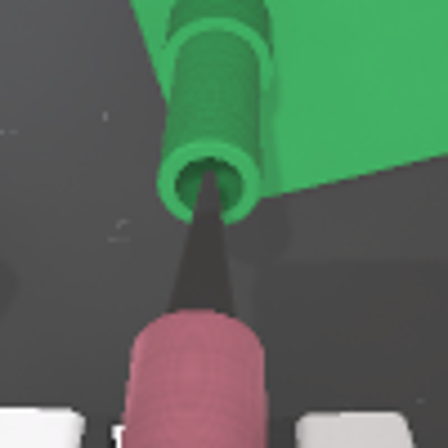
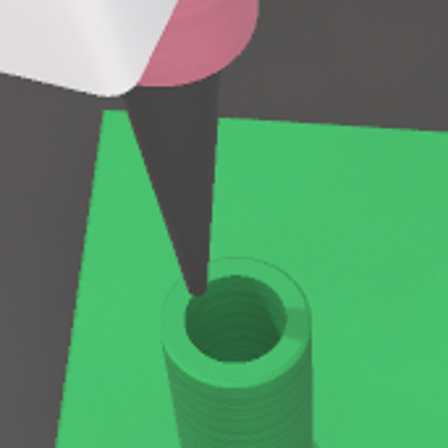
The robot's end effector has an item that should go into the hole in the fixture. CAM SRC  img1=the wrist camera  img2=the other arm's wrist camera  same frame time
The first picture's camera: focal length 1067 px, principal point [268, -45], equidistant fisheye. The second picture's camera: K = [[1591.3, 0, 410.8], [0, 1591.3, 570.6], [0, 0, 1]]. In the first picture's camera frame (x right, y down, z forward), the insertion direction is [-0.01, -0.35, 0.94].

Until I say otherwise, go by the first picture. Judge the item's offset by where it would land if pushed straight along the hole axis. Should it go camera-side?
No.
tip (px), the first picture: [209, 176]
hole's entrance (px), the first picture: [209, 186]
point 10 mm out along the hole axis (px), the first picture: [206, 232]
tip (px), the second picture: [197, 288]
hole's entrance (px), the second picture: [235, 318]
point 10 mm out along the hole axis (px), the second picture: [229, 252]
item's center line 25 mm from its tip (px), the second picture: [171, 91]
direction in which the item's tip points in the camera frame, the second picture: [-0.05, 0.39, 0.92]
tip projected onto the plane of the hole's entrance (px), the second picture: [199, 305]
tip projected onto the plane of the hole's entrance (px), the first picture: [210, 164]
